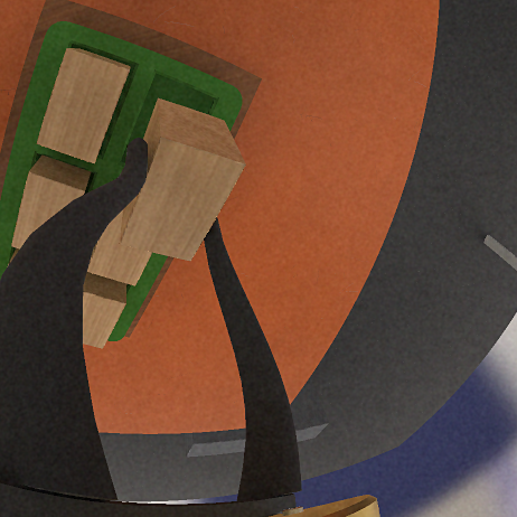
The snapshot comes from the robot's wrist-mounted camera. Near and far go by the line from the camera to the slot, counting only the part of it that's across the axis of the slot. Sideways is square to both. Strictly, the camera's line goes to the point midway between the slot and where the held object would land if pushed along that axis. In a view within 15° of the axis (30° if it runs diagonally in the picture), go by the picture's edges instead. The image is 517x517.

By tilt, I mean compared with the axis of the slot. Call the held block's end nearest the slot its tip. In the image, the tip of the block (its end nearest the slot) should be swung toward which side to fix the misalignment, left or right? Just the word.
left
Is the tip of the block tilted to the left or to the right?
The tip is tilted to the right.
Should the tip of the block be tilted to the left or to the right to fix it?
The tip should be tilted to the left.
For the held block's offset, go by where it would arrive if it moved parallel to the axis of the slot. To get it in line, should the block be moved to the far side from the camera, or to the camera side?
To the camera side, 4 mm.
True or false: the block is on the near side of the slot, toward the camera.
False
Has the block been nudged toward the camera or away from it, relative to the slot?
Away from it
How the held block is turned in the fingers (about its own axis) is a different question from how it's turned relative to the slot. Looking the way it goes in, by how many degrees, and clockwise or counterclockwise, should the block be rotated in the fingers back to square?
It should be rotated 31° clockwise back to square.
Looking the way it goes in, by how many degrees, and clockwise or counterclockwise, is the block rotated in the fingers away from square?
It's rotated 31° counterclockwise away from square.
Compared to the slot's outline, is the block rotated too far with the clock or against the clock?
against
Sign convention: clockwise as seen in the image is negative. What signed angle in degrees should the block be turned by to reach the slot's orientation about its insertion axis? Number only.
-4
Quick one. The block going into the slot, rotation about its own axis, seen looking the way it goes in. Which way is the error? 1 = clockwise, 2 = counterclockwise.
2
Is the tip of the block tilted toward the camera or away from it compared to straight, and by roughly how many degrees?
Toward the camera, 9°
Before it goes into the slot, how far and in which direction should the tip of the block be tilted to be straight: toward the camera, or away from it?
9° away from the camera
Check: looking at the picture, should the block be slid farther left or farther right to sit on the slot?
Farther right
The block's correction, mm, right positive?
3 mm
